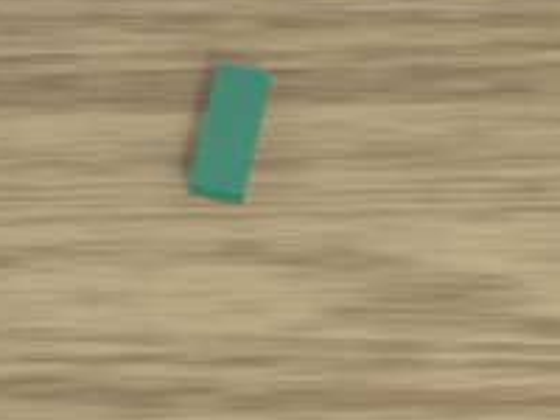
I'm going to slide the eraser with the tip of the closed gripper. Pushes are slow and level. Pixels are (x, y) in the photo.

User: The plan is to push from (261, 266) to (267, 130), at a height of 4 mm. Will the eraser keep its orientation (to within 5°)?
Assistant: Yes.
